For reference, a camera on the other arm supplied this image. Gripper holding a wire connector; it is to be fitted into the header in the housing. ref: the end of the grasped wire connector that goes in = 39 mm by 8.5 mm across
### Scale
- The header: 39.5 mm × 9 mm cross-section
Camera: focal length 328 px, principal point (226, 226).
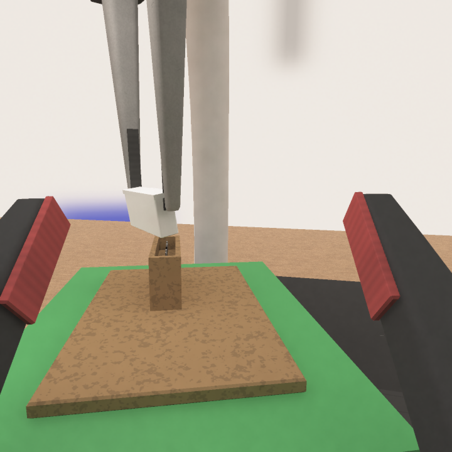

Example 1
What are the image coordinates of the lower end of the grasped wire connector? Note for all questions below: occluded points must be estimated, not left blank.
(152, 229)
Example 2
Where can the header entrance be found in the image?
(166, 245)
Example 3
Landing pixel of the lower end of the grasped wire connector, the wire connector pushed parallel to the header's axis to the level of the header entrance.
(153, 246)
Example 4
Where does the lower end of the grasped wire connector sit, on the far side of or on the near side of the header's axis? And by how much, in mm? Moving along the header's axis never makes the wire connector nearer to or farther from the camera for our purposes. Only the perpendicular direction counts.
3 mm to the near side
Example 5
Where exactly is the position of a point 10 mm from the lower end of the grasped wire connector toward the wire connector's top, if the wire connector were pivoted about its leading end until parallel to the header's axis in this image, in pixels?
(152, 208)
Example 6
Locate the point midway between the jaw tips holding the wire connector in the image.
(151, 205)
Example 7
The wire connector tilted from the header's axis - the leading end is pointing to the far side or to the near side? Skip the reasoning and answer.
far side
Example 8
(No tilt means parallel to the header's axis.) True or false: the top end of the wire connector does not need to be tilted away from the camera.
False
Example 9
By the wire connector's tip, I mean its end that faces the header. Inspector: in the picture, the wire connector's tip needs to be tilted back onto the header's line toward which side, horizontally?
Left
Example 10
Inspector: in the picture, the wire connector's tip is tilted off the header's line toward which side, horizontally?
Right
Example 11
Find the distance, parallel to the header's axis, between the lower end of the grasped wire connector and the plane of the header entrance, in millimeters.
9 mm
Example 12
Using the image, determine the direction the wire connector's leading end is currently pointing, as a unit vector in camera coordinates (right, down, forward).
[0.12, 0.96, 0.25]
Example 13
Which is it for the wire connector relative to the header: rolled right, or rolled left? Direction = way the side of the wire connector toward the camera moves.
right
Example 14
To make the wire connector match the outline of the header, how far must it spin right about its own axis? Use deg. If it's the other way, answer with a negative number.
-26
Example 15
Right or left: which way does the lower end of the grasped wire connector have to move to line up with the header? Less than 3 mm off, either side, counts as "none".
right
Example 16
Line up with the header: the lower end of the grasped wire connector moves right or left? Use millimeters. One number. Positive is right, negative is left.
6
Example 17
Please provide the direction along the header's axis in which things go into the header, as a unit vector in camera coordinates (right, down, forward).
[-0.01, 0.98, 0.18]
